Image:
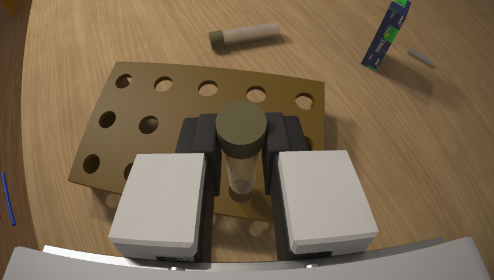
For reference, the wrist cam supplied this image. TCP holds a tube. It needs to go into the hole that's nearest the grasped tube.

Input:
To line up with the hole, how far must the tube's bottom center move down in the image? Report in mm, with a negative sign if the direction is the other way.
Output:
3

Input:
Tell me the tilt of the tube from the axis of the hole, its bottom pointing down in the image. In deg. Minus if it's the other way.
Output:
2

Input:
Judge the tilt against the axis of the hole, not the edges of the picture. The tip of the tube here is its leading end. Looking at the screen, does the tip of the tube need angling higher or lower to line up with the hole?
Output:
Higher

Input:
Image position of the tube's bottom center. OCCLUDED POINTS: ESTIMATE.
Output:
[242, 182]

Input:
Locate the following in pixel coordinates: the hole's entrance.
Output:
[240, 191]

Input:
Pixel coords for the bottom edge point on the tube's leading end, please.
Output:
[242, 193]

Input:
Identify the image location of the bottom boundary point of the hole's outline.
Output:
[240, 202]

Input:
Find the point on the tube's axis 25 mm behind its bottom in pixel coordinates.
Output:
[242, 169]

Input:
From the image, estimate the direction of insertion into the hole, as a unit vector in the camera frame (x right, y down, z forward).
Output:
[-0.01, 0.40, 0.91]

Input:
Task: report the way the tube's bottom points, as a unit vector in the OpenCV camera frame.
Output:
[-0.01, 0.43, 0.90]

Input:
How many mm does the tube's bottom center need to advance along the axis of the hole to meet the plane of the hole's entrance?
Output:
Can't tell exactly when looking along the axis: probably 8 to 27 mm. A side view would settle it.

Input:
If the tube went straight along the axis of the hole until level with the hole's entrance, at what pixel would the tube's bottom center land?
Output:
[242, 187]
